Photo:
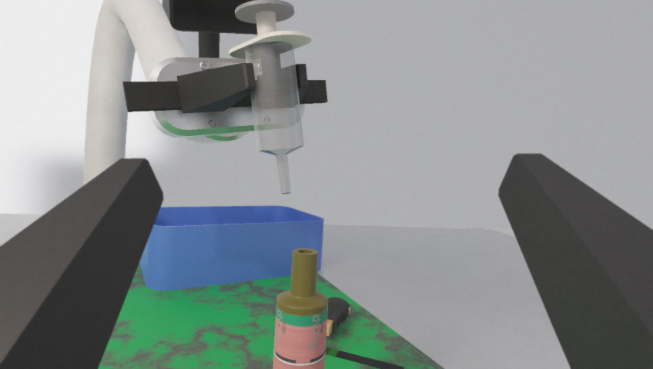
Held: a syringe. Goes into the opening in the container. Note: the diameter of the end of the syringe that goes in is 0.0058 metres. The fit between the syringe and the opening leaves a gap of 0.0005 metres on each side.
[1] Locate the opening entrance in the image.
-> (305, 251)

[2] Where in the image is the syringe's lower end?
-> (286, 193)

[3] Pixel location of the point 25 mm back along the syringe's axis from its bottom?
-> (280, 142)

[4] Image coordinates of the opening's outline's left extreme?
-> (298, 251)

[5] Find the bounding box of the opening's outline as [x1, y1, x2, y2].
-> [298, 249, 312, 253]

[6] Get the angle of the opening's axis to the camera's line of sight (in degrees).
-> 75.6

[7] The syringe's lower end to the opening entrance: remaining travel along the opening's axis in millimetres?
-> 26.7 mm

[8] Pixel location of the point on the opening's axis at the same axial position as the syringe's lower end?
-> (308, 195)

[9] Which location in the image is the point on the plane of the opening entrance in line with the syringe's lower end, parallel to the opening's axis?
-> (283, 247)

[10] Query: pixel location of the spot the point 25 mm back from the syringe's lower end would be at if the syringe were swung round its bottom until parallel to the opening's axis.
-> (288, 142)

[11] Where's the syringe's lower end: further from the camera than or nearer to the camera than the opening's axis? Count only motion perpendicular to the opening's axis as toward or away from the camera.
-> further

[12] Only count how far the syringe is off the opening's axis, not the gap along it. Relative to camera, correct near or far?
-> Near

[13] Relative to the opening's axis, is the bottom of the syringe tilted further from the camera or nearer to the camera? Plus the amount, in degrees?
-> 3.6° further

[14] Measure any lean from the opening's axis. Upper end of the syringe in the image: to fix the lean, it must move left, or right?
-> right

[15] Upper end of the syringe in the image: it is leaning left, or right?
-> left

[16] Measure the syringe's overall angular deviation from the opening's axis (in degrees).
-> 10.1
